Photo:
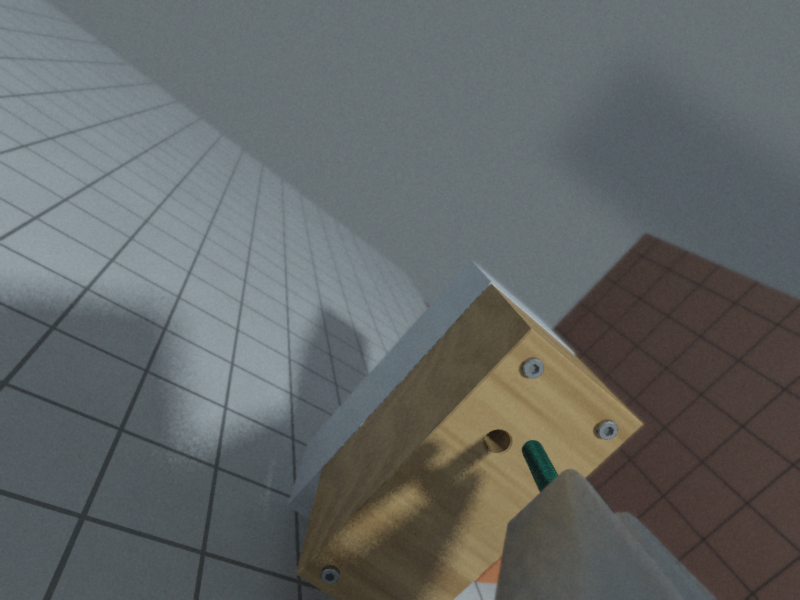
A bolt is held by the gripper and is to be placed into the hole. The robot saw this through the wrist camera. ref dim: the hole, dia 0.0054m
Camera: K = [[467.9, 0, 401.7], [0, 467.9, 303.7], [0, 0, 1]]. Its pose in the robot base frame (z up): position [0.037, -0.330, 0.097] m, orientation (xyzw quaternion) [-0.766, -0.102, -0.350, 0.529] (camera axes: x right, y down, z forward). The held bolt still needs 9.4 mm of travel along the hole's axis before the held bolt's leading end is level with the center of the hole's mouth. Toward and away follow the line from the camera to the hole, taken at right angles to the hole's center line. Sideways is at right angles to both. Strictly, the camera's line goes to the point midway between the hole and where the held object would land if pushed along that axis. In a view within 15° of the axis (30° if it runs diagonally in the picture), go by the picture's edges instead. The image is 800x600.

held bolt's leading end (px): (531, 449)
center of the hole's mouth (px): (497, 442)
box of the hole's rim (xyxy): [484, 430, 510, 454]
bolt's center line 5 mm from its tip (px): (540, 465)
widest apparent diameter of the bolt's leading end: 22 px
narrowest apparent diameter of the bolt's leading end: 19 px
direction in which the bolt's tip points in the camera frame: [-0.01, -0.26, 0.96]
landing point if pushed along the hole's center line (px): (518, 422)
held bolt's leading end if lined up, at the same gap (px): (508, 470)
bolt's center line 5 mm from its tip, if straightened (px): (540, 465)
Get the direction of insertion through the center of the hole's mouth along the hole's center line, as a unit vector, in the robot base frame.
[0.26, 0.97, 0.00]
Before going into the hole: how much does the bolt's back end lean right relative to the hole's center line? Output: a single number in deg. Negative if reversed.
0
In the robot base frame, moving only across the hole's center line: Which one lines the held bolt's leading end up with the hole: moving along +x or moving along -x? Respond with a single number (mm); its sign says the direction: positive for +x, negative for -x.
0
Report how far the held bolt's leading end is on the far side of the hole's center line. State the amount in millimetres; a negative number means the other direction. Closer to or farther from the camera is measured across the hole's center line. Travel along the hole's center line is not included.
-2
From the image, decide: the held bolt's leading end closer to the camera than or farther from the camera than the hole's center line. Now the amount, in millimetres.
2 mm closer
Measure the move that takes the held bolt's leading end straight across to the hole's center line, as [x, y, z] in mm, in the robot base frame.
[-0.2, 0.1, -6.0]
